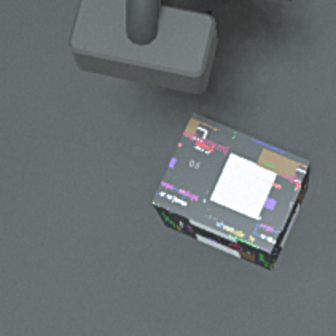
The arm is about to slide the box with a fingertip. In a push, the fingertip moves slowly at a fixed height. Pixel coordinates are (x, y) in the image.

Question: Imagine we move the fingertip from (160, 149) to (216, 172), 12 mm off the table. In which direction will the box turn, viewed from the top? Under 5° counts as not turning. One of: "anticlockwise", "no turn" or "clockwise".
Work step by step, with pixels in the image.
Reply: In the image, it goes mostly right.
The center of mass is at (234, 195). Projected to the push's height, it's at (236, 203).
The push's line passes above the center of mass.
Pushing right, above the center of mass, turns it clockwise.
Answer: clockwise
